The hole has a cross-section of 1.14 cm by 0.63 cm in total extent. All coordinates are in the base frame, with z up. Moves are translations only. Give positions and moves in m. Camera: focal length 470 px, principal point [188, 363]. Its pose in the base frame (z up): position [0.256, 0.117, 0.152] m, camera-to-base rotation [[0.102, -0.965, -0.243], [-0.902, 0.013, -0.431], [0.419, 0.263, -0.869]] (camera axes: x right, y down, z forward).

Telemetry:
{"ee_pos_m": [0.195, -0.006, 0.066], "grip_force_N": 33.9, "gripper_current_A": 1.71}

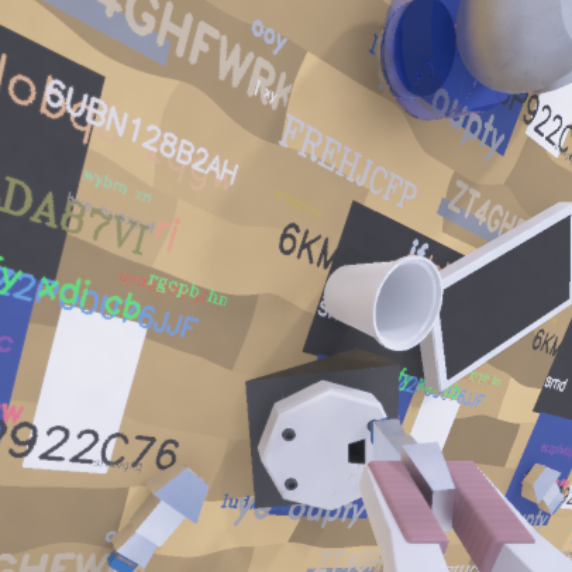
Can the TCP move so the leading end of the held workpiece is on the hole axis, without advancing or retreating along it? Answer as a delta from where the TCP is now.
[-0.016, 0.000, -0.002]
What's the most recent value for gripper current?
1.71 A
